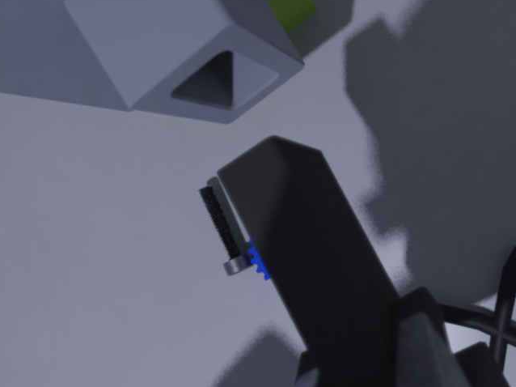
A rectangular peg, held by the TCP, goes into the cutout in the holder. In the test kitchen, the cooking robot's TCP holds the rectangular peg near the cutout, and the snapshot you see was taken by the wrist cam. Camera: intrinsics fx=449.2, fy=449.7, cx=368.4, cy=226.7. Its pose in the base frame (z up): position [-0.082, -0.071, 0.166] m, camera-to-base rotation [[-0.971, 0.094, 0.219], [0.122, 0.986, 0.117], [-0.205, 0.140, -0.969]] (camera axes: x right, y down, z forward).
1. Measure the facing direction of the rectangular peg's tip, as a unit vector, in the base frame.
[0.40, -0.91, -0.11]
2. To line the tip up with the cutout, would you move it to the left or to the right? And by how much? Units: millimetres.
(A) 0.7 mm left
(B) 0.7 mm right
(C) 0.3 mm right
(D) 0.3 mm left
B
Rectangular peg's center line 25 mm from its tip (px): (326, 259)
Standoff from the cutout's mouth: 22.9 mm
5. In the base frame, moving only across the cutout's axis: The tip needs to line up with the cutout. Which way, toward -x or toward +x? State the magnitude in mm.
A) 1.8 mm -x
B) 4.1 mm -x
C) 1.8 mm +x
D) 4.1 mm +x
C
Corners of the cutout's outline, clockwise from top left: (169, 95), (224, 50), (279, 75), (234, 110)
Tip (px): (274, 161)
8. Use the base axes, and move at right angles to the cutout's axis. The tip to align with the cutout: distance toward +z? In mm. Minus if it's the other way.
-7.5
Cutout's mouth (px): (230, 84)
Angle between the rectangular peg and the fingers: 62°
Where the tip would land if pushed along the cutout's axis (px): (220, 73)
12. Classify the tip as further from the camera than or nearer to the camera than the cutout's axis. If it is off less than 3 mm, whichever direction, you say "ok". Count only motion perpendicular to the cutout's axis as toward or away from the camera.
Nearer
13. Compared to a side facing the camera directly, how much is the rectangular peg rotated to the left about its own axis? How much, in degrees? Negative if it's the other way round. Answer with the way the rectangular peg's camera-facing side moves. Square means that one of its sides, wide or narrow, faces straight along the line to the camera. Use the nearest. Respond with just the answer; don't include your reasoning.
21
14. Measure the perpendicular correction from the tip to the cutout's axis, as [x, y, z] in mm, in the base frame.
[1.8, 0.8, -7.5]
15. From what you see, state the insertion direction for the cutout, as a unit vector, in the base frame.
[0.43, -0.90, 0.00]
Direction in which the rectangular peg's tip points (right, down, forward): [-0.47, -0.88, 0.09]
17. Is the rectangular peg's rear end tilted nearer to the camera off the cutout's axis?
Yes
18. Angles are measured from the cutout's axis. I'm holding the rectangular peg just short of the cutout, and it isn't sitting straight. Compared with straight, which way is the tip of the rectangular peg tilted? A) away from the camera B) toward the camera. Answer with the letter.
A
